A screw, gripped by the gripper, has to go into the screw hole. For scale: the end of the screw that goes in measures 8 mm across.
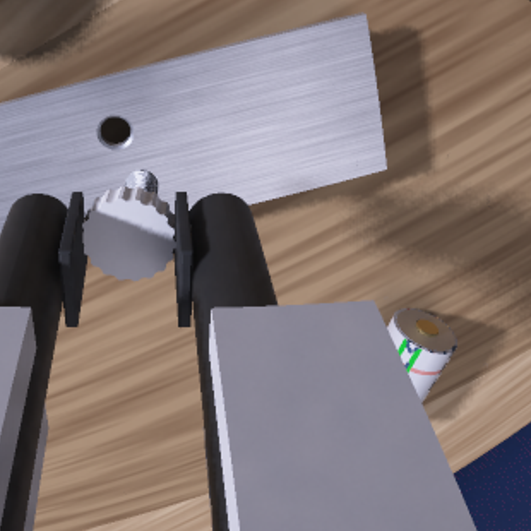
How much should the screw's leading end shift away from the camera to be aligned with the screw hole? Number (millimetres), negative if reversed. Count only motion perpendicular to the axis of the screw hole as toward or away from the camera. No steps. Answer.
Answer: -1

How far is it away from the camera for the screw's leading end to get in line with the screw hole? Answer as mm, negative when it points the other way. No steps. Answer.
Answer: -1

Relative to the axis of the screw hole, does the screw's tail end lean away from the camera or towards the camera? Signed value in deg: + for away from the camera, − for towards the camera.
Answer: 0
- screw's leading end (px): [142, 184]
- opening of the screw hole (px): [115, 132]
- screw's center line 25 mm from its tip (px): [128, 239]
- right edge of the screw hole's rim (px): [131, 133]
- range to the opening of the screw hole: 17.3 cm
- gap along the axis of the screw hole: 27 mm
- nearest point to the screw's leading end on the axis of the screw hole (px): [109, 176]
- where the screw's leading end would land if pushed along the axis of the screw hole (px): [143, 139]
